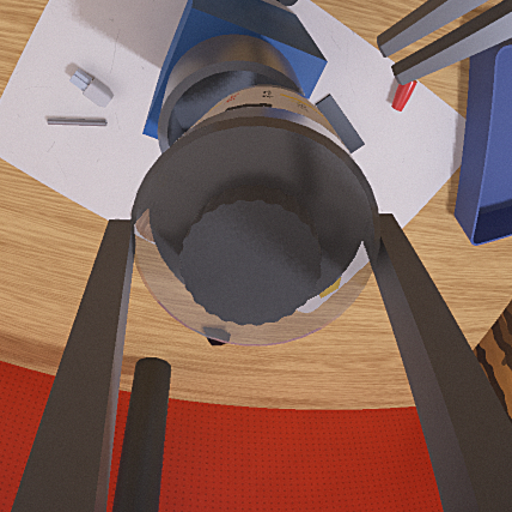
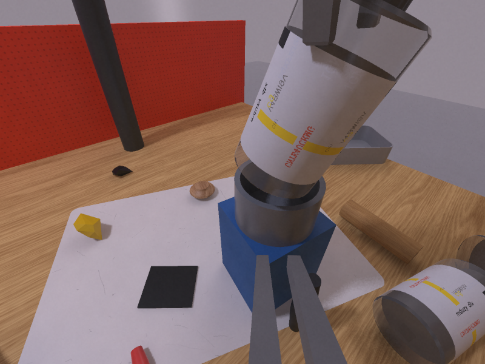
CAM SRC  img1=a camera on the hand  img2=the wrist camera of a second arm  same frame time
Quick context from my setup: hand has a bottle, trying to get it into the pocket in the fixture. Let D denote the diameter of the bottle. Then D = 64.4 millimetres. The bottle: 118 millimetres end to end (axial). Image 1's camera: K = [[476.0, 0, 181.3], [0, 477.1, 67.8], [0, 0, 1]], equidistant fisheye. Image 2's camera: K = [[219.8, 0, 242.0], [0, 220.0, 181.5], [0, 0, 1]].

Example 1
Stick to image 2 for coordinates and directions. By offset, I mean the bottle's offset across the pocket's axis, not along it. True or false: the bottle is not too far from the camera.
True
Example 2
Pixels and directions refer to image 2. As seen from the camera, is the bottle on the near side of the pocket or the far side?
near
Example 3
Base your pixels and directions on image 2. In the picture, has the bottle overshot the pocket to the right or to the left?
It has overshot to the left.
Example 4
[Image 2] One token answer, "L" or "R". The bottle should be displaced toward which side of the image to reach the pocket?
R
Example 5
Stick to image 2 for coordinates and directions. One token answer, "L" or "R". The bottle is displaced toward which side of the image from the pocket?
L
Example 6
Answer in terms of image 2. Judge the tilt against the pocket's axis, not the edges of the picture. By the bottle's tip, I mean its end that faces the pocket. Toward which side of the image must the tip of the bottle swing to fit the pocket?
Right
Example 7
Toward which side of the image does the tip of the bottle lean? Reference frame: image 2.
Left
